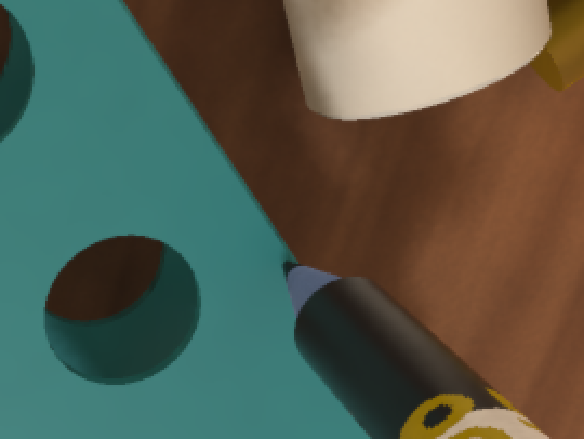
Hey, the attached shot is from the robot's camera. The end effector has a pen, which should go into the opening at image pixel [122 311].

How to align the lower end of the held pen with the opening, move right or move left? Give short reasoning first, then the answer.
Leading end at [286, 265], opening at [122, 311]
Gap along the axis ≈ 0.2 mm
Pushed straight in, it lands at [286, 264]
Its miss has a component of 157.4 px right
Scale that way ≈ 9.17 px/mm
Offset = 157.4 / 9.17 = 17.2 mm
Final answer: left
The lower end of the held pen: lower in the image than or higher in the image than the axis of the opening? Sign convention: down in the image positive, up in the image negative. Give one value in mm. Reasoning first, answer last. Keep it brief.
Leading end at [286, 265], opening at [122, 311]
Gap along the axis ≈ 0.2 mm
Pushed straight in, it lands at [286, 264]
Its miss has a component of 48.8 px up in the image
Scale that way ≈ 8.95 px/mm
Offset = 48.8 / 8.95 = 5.5 mm
Final answer: -5.5
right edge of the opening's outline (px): [200, 312]
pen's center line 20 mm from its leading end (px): [346, 326]
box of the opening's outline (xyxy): [44, 235, 200, 384]
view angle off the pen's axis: 25°
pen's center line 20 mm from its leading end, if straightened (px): [340, 326]
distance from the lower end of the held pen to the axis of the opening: 18.0 mm
